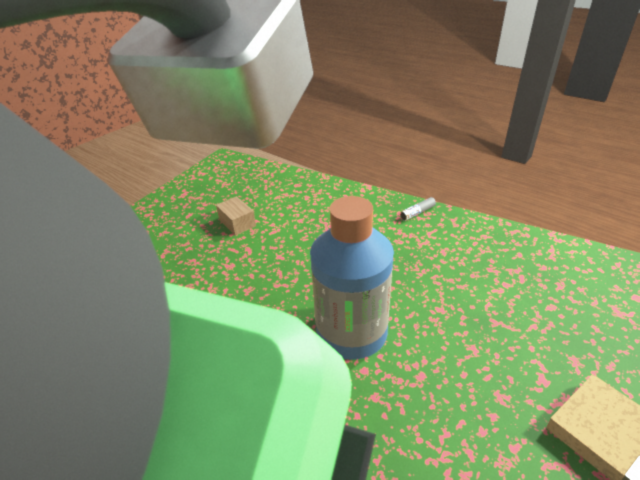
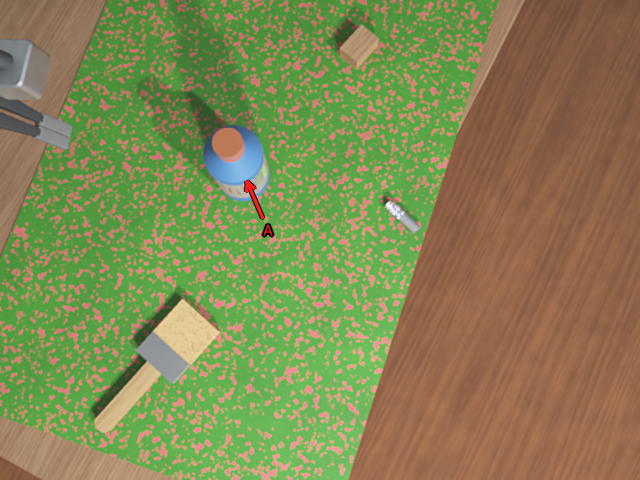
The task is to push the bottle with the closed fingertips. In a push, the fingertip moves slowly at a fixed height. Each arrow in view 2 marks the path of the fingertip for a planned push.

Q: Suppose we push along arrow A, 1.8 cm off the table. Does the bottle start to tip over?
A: No
